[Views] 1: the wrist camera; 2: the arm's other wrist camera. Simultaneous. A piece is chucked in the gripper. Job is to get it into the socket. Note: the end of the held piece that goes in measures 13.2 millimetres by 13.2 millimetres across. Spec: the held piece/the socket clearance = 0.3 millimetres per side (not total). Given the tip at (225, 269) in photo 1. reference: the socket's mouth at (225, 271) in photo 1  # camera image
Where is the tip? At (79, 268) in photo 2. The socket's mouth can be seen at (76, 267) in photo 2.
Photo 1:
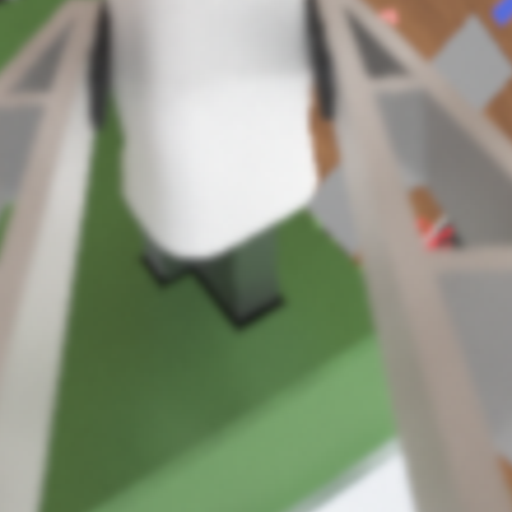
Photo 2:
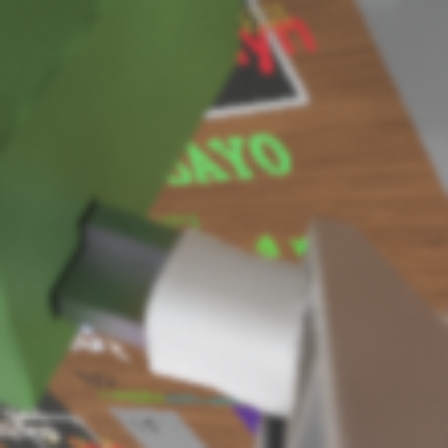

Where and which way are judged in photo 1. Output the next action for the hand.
It's lined up and straight, so slide it straight in.
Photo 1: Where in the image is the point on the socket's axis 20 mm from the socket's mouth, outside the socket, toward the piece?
(216, 139)
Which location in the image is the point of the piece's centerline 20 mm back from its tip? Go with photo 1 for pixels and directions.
(216, 136)
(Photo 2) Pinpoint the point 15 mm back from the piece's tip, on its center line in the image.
(183, 304)
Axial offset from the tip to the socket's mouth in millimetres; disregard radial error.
0.4 mm
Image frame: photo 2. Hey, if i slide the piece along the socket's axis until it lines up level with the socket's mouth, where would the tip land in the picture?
(76, 267)
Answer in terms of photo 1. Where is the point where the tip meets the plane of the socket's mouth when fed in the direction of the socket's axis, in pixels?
(225, 272)
